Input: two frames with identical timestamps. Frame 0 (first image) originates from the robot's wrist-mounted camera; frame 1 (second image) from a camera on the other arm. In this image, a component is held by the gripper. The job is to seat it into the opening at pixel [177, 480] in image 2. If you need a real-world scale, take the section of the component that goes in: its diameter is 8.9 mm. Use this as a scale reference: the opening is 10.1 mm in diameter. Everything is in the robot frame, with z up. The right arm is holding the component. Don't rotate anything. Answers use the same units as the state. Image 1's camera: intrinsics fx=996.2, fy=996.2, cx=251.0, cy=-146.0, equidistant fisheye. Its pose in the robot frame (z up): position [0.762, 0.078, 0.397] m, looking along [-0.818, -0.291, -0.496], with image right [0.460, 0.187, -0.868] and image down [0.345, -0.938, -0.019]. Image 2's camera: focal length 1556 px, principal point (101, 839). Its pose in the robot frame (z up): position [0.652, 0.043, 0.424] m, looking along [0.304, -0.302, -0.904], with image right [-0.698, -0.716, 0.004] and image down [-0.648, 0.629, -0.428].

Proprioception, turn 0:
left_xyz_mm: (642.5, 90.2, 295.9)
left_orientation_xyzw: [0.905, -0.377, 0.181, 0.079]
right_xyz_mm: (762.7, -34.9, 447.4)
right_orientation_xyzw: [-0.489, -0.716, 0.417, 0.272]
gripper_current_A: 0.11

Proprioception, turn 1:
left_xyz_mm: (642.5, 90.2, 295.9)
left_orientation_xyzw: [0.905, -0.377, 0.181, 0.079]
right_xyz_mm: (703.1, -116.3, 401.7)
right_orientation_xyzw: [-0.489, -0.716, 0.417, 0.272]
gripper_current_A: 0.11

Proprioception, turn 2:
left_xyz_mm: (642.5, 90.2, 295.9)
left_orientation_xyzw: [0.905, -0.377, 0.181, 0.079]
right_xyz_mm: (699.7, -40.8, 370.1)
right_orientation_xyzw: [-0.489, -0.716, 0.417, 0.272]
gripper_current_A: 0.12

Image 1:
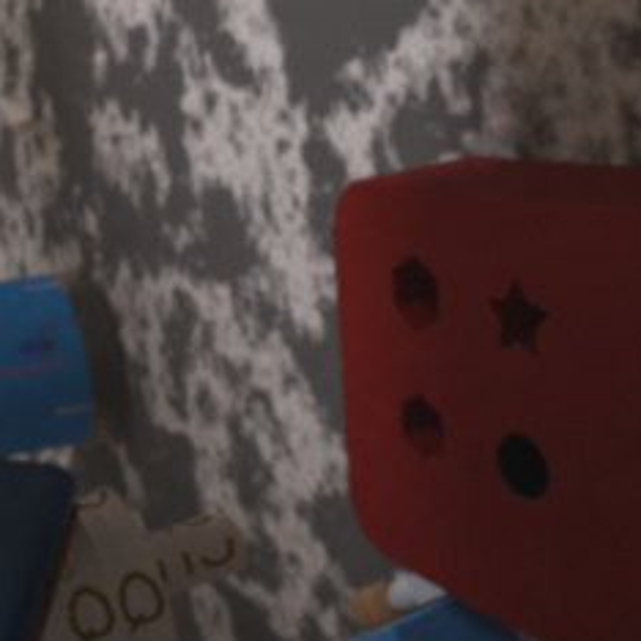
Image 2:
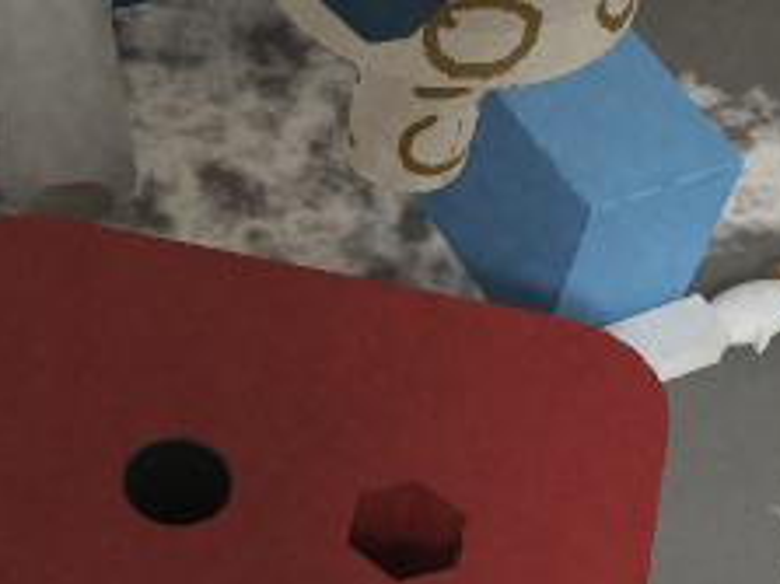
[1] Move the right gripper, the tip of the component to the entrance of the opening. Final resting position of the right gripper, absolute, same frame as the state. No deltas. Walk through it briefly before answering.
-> Now at (699.7, -40.8, 370.1)
Move by (10.5, 10.1, -37.9)
x: 699.7 + 10.5 = 710.2
y: -40.8 + 10.1 = -30.7
z: 370.1 - 37.9 = 332.2
=> (710.2, -30.7, 332.2)
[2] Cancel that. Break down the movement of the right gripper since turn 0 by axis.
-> (-63.0, -5.9, -77.3)
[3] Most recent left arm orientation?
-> [0.905, -0.377, 0.181, 0.079]
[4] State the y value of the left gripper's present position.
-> 90.2 mm
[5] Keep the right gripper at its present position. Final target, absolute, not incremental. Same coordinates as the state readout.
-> (699.7, -40.8, 370.1)
